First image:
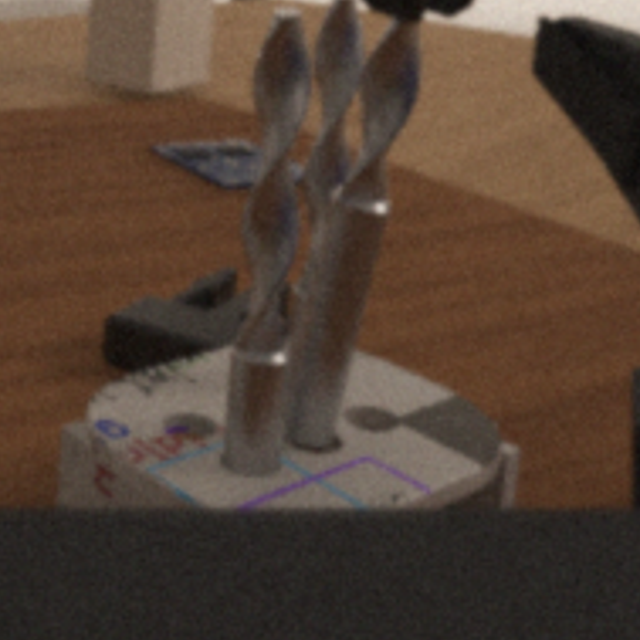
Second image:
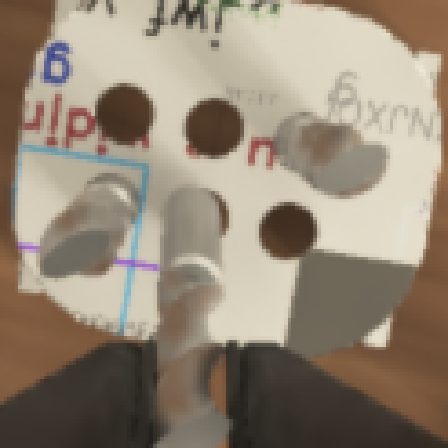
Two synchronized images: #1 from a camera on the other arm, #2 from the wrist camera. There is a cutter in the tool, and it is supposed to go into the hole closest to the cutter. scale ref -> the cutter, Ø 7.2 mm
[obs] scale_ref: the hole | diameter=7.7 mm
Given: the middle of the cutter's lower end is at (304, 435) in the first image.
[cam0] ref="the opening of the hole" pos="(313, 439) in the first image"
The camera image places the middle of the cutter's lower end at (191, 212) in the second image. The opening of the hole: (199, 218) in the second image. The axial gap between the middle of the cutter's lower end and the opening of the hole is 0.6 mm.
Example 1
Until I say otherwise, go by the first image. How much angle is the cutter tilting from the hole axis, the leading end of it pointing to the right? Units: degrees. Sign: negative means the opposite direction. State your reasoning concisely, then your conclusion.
Leading end at (304, 435)
50 mm back along its center line: (392, 72)
If it were straight, that would be at (338, 57)
The difference has a component of 55.1 px to the right
At about 8.33 px/mm, that's 55.1 / 8.33 = 6.6 mm
Its back end leans asin(6.6 / 50) = 8° that way, so its leading end points to the left
=> -8
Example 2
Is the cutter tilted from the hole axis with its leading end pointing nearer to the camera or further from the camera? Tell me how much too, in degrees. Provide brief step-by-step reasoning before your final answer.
If it were straight, the cutter would be seen about 65° from end-on
It's seen about 60° from end-on
Its back end leans 65 - 60 = 5° nearer to the camera, so its leading end points further from the camera
=> Further, 5°
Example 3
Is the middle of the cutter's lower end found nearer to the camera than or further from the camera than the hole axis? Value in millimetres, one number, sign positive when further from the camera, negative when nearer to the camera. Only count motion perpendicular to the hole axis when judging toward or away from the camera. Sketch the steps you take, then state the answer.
Leading end at (304, 435), hole at (313, 439)
Gap along the axis ≈ 0.6 mm
Pushed straight in, it lands at (304, 439)
Its miss has a component of 1.8 px nearer to the camera
Scale that way ≈ 3.46 px/mm
Offset = 1.8 / 3.46 = 0.5 mm
=> -0.5
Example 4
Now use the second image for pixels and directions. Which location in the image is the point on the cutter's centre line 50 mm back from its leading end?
(191, 337)
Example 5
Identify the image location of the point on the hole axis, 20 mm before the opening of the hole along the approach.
(200, 233)
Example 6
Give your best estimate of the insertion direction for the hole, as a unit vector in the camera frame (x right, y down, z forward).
[0.00, -0.19, 0.98]
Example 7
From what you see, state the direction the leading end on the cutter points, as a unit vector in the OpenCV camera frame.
[0.00, -0.34, 0.94]
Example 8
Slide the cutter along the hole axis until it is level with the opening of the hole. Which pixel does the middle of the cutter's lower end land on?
(191, 212)
